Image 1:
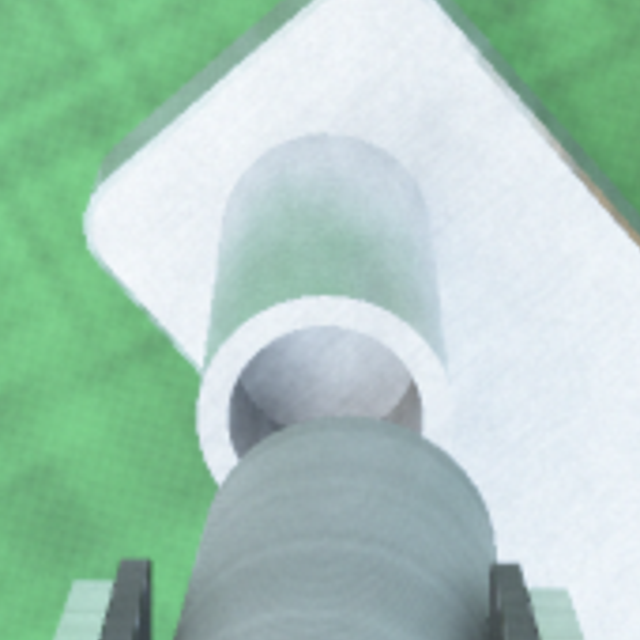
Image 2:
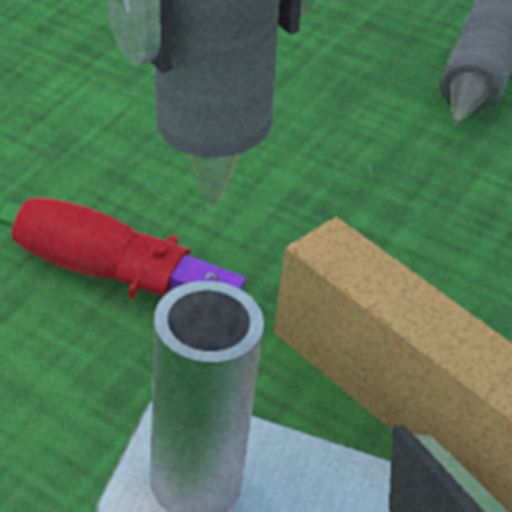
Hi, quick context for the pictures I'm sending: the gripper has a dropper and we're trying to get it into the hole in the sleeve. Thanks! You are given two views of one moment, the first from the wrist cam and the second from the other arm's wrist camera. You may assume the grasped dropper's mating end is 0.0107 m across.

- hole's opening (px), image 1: (325, 419)
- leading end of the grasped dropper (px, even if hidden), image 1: (364, 453)
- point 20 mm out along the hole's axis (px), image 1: (325, 519)
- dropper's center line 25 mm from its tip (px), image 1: (341, 605)
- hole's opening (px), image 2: (208, 320)
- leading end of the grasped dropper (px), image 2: (213, 201)
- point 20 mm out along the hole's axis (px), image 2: (215, 236)
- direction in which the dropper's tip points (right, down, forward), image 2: [0.09, 0.66, 0.75]
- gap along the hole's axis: 22.1 mm
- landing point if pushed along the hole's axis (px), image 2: (206, 294)
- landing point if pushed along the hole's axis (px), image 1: (360, 348)
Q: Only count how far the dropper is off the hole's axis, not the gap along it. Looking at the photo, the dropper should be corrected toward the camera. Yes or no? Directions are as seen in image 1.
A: No
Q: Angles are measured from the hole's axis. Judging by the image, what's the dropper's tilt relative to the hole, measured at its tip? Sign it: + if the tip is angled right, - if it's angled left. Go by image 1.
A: 4°
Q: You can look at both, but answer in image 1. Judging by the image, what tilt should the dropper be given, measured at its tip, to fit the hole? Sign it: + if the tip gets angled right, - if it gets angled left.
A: -4°
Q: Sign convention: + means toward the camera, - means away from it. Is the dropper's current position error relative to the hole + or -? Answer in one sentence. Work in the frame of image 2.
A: The error is -.
